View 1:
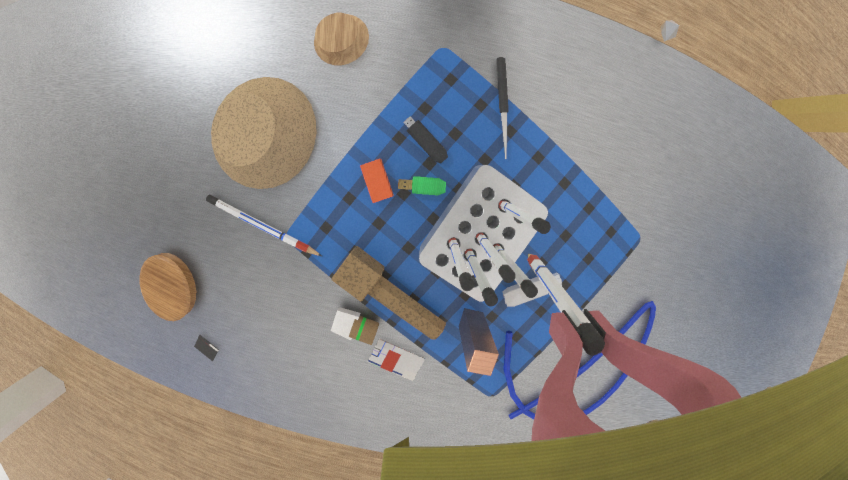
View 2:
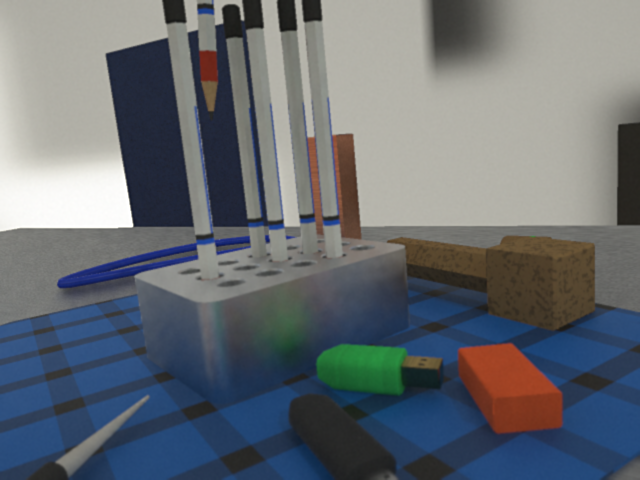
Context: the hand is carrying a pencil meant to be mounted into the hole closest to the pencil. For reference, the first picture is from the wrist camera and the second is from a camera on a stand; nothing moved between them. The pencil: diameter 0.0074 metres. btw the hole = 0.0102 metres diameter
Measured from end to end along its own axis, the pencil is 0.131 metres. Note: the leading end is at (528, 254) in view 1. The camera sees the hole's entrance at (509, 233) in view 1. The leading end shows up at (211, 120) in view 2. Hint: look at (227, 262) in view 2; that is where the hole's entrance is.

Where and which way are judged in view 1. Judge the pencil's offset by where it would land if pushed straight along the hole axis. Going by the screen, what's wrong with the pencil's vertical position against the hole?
It's low
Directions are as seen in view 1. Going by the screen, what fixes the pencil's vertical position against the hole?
Bring it higher
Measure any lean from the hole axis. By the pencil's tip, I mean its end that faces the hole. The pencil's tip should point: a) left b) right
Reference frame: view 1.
a
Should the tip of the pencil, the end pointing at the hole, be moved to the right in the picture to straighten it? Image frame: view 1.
No
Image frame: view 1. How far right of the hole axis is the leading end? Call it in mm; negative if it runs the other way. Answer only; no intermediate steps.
0.4
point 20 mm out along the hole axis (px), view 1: (514, 238)
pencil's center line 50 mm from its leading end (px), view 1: (545, 276)
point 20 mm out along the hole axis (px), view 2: (221, 215)
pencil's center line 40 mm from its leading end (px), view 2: (206, 15)
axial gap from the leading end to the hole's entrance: 58.8 mm
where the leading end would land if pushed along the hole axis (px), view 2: (229, 260)
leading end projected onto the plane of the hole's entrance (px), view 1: (509, 236)
